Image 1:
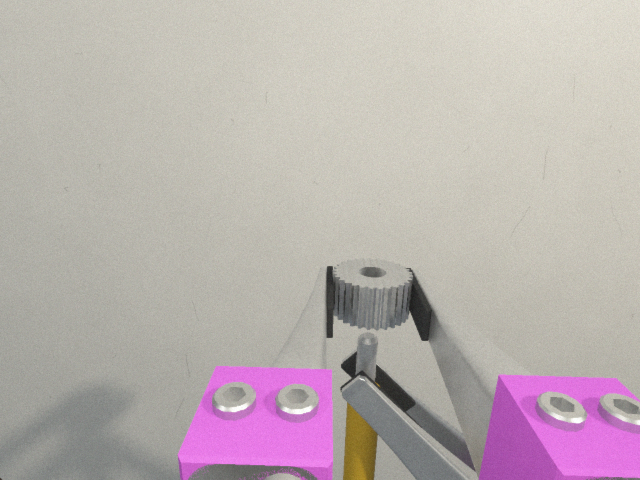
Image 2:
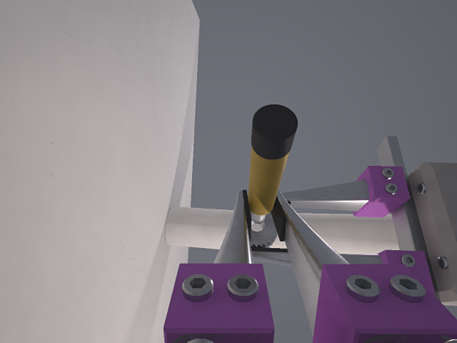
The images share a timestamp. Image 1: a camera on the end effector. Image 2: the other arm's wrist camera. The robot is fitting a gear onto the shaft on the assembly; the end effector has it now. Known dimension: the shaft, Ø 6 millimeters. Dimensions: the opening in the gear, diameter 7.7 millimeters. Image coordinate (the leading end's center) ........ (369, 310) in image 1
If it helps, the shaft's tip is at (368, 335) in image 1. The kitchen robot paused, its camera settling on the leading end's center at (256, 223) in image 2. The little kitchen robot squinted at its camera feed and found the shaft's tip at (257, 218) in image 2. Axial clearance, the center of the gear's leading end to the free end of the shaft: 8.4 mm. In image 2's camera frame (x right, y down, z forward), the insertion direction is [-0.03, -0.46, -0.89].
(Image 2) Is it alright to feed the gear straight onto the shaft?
Yes. It's lined up and straight, so guide it straight on.
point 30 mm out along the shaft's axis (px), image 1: (374, 239)
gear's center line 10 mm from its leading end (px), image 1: (371, 278)
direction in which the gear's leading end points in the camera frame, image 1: [-0.02, 0.95, 0.31]
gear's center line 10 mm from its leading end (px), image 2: (255, 229)
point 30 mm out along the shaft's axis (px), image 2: (254, 235)
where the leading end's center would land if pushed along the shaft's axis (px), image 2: (257, 218)
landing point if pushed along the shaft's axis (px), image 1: (368, 335)
